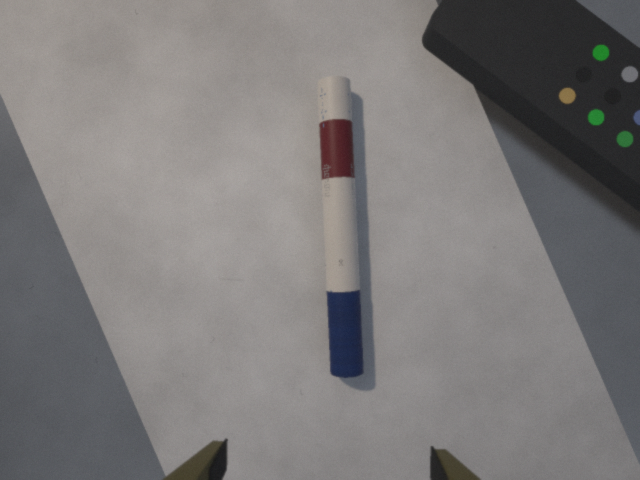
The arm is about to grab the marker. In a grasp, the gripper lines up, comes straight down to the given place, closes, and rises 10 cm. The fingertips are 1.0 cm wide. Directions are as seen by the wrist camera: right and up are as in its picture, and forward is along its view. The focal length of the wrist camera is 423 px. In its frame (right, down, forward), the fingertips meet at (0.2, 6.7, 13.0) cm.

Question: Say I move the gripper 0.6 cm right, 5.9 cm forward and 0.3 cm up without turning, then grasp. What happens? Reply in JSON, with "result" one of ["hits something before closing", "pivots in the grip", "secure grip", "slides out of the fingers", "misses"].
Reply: {"result": "misses"}

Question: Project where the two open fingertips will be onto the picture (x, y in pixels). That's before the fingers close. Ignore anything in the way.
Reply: (268, 379) and (408, 384)
